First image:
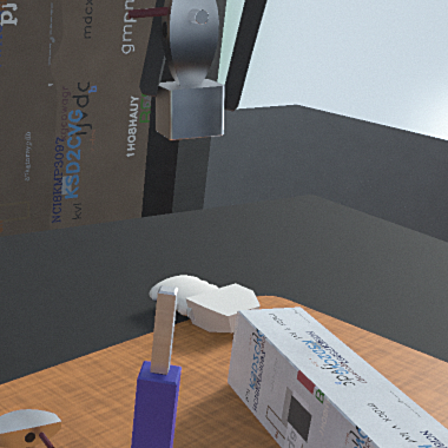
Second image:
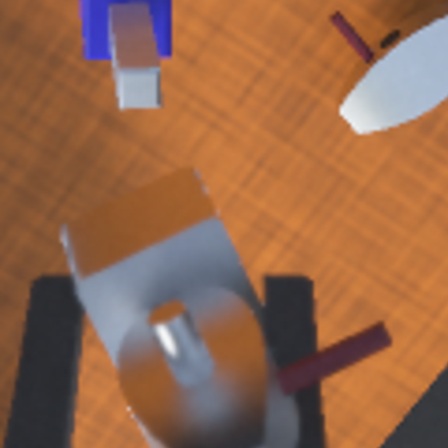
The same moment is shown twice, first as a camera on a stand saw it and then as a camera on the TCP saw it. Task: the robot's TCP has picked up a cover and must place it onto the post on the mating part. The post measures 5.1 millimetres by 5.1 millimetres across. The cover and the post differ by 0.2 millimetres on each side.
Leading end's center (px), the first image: (188, 133)
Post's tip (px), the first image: (168, 288)
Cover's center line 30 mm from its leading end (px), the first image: (189, 12)
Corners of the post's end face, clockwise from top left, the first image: (162, 285), (175, 287), (174, 292), (160, 290)
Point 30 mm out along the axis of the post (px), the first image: (178, 185)
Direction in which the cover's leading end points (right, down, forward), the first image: [0.07, 0.93, 0.36]
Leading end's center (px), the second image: (155, 253)
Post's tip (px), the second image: (140, 90)
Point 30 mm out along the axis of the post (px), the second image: (158, 193)
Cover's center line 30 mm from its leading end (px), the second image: (215, 412)
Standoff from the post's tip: 44 mm
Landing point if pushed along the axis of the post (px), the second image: (129, 90)
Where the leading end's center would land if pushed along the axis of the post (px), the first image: (172, 289)
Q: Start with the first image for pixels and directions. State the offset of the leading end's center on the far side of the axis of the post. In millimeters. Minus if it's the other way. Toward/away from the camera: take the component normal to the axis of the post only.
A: 0
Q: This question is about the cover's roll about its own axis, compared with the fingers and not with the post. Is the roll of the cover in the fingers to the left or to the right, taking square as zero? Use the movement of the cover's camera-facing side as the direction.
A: Right
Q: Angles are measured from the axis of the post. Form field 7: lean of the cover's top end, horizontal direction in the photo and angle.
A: Left, 5°
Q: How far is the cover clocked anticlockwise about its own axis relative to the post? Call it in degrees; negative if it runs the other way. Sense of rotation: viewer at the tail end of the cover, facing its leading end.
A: +23
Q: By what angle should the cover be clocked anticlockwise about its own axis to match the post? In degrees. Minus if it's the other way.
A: -23
